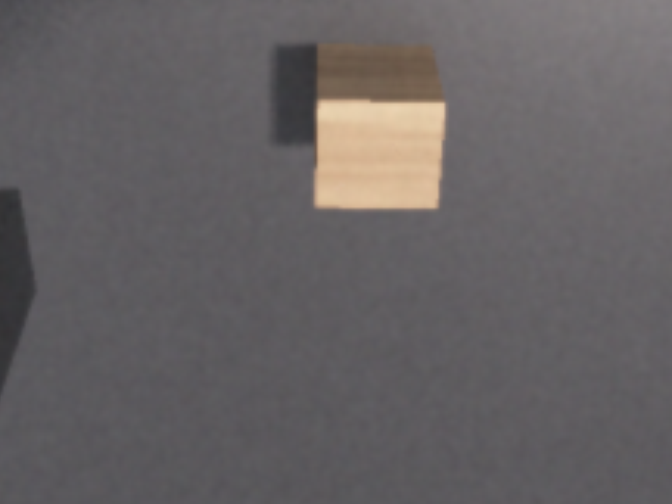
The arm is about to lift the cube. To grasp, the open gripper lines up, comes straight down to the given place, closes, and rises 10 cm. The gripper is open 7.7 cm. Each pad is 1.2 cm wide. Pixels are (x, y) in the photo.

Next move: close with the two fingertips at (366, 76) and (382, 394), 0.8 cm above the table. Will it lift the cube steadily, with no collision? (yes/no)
no
